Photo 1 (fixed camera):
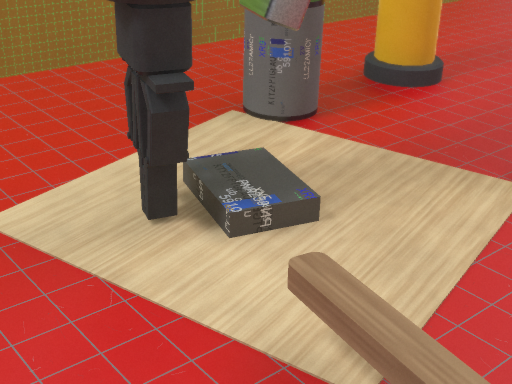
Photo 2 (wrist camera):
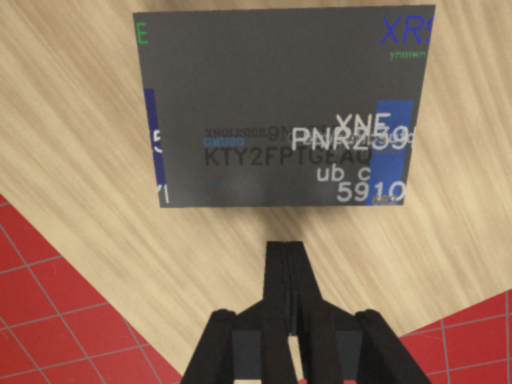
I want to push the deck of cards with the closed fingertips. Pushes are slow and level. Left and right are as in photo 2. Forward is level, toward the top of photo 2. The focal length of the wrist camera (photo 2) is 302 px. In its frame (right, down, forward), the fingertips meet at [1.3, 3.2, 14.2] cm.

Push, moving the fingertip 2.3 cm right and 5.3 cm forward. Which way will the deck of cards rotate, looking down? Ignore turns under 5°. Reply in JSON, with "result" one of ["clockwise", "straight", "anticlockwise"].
{"result": "anticlockwise"}
